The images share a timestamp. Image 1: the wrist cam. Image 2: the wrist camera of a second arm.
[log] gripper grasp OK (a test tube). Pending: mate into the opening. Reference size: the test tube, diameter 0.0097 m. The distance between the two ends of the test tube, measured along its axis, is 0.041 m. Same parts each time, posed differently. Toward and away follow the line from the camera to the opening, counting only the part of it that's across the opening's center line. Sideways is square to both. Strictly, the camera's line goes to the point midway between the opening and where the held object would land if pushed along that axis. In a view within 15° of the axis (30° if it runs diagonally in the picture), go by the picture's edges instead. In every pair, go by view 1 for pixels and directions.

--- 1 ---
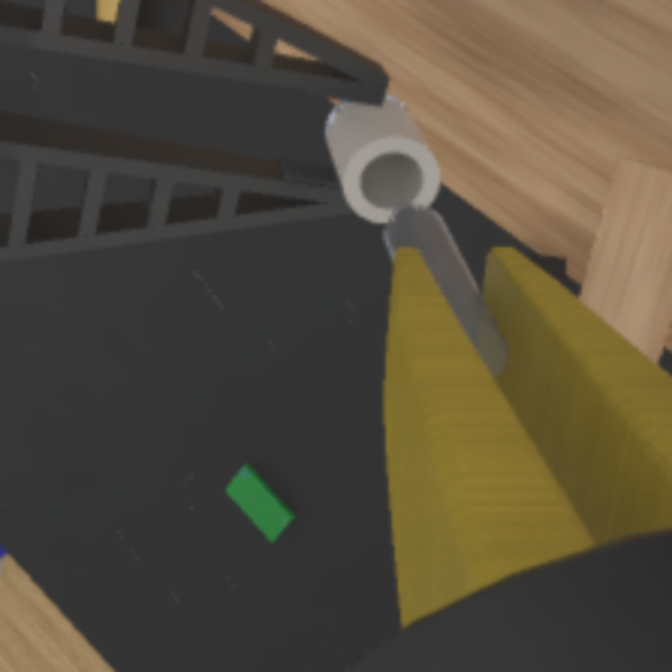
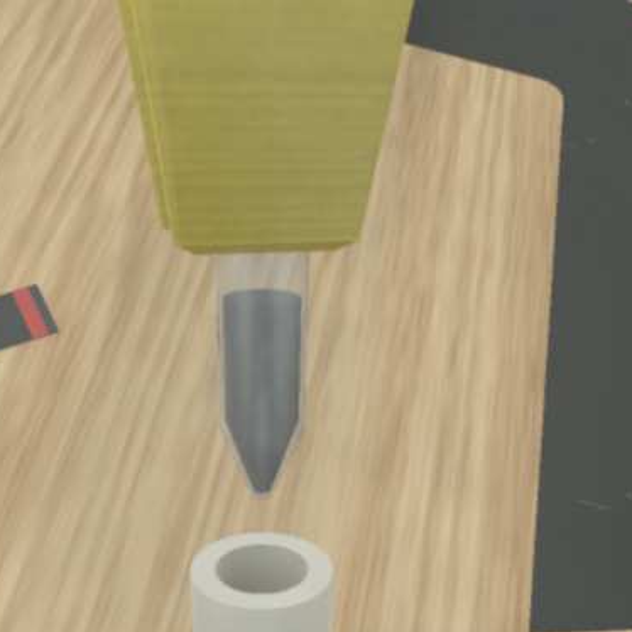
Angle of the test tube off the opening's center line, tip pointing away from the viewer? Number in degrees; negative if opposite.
0
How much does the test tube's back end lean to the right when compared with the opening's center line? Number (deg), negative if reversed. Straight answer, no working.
0
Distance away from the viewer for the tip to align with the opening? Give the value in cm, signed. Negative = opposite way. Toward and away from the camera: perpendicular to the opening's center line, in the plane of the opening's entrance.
0.0
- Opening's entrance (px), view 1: (391, 181)
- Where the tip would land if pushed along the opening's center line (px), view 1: (391, 181)
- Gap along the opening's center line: 1.0 cm

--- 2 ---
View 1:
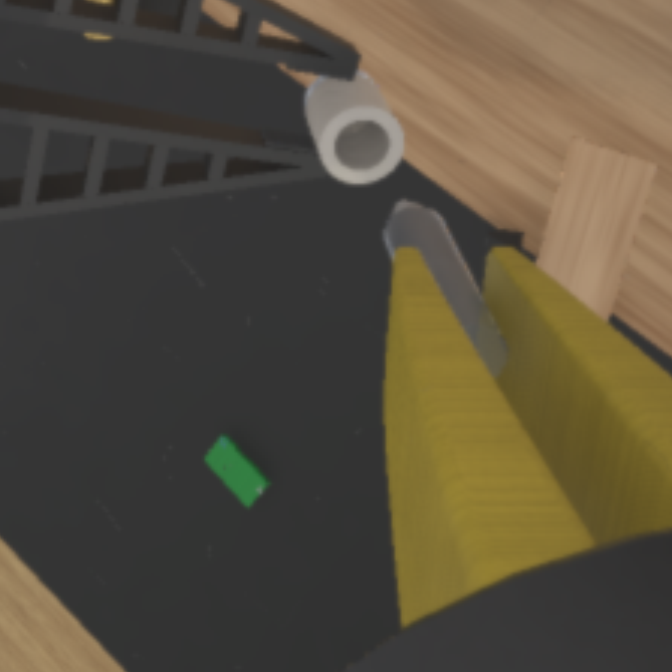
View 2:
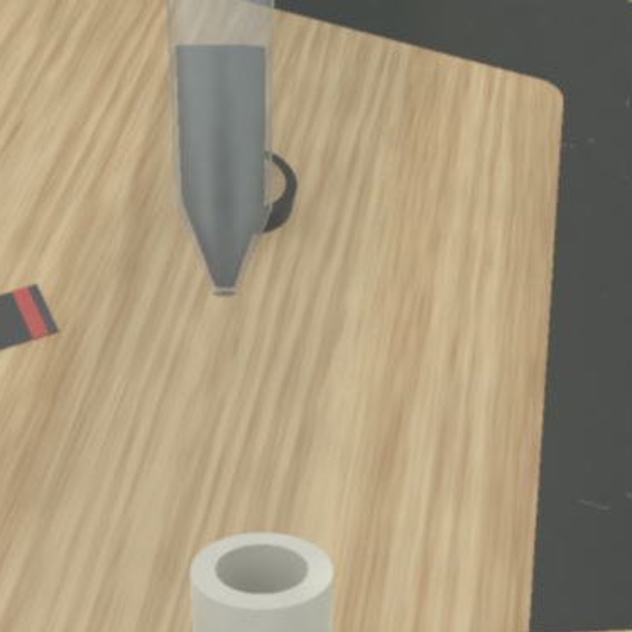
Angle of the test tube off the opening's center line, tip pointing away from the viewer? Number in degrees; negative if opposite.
+1
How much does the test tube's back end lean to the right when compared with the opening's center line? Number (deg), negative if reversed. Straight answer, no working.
-1
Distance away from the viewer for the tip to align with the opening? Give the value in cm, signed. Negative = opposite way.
+0.3
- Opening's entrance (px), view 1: (361, 145)
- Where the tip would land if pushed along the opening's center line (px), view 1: (364, 127)
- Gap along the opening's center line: 3.3 cm

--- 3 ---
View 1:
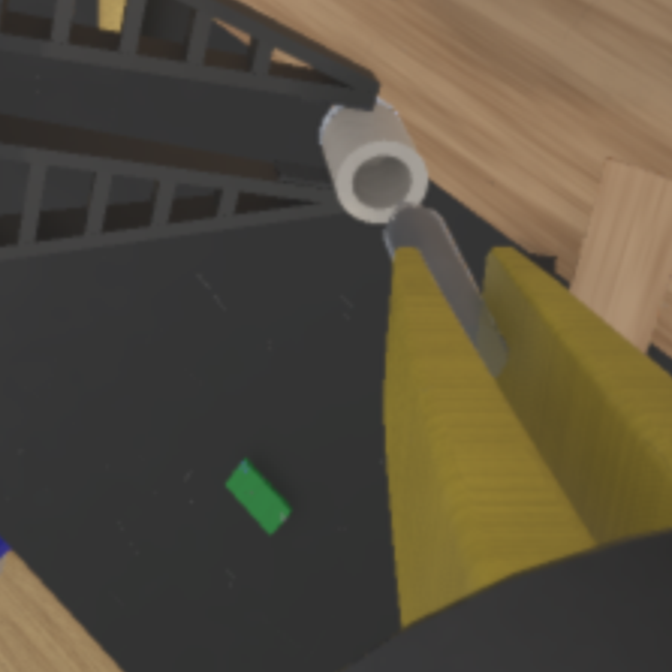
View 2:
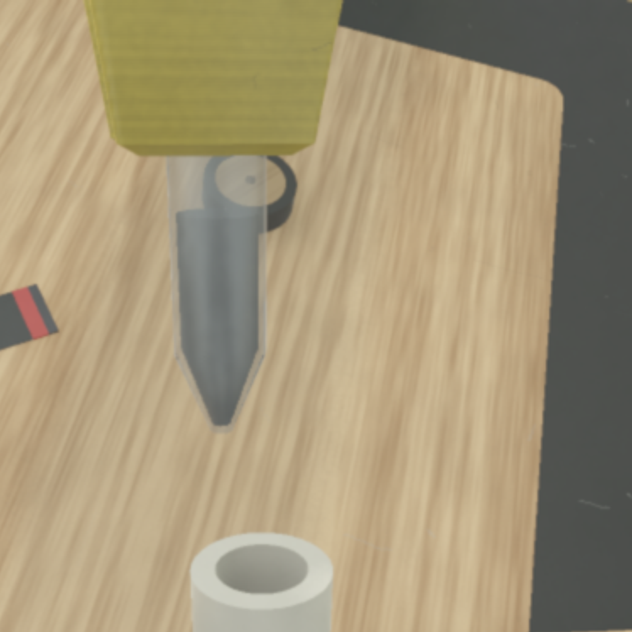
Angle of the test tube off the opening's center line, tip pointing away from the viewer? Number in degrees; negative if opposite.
0
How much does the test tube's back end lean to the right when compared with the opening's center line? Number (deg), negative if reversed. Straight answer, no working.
0
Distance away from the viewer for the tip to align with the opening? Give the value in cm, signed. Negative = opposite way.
+0.4
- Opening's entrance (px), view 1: (381, 182)
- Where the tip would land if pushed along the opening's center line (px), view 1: (382, 160)
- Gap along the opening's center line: 1.8 cm

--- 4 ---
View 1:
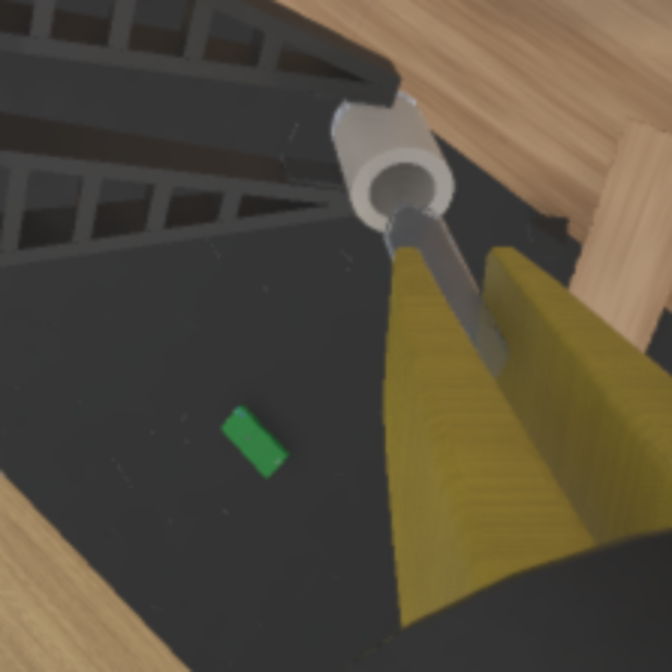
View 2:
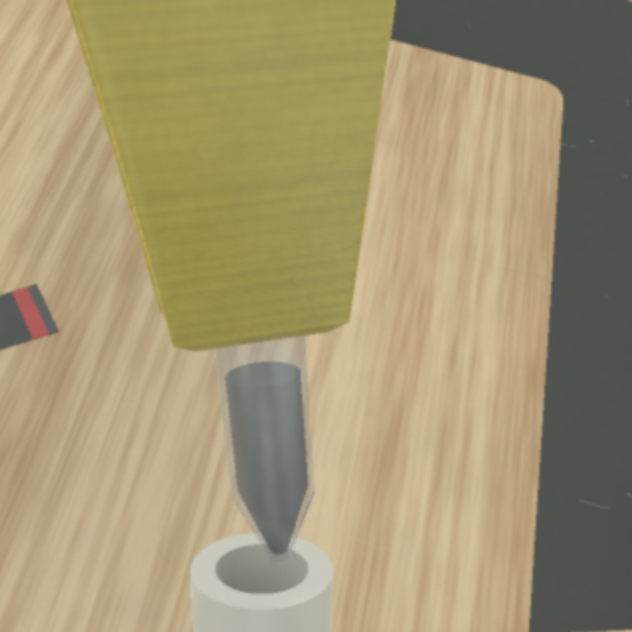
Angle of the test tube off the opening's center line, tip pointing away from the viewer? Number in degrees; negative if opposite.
+5
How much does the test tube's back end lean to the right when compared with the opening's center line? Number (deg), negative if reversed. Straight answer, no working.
+2
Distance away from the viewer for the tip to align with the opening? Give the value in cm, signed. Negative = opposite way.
-0.2
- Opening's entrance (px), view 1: (402, 191)
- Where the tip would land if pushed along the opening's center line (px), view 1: (401, 202)
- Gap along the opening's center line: 0.1 cm
